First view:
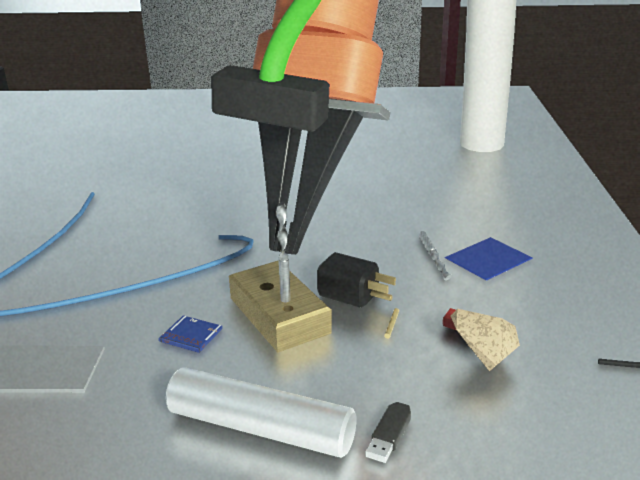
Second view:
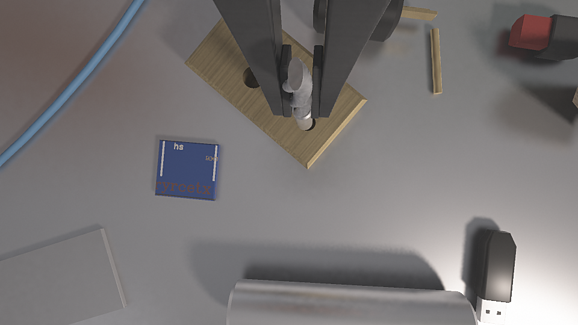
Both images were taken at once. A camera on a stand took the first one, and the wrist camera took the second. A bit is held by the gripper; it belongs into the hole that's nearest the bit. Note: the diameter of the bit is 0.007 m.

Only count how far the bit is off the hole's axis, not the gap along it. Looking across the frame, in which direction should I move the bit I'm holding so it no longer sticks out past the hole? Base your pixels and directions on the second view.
To the right.
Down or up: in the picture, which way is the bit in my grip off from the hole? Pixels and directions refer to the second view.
down
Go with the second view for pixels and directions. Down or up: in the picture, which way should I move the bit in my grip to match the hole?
up
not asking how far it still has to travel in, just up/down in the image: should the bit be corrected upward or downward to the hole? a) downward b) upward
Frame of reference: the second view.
b
